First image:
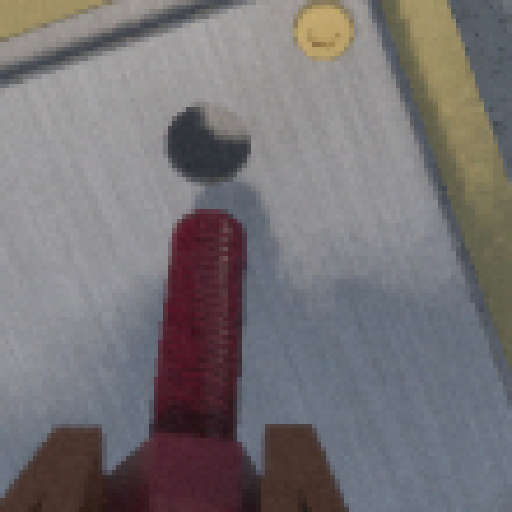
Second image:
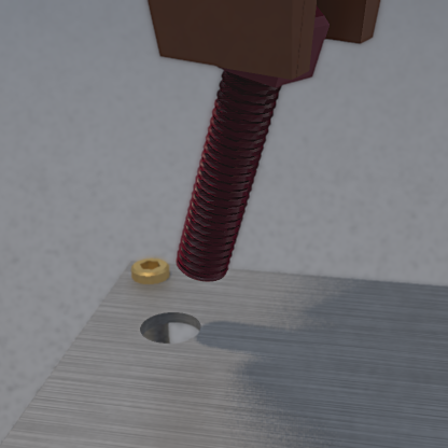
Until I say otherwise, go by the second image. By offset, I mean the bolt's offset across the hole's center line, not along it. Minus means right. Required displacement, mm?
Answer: 5 mm
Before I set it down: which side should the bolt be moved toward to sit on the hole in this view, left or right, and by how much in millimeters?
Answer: Left, 5 millimeters
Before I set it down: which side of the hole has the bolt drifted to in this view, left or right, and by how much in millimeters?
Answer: Right, 5 millimeters
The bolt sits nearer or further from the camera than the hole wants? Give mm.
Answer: Nearer, 3 mm.
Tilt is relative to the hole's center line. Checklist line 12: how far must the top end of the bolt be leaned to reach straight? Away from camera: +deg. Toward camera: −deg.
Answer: 11.0°
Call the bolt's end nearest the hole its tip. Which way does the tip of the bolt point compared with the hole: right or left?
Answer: Left
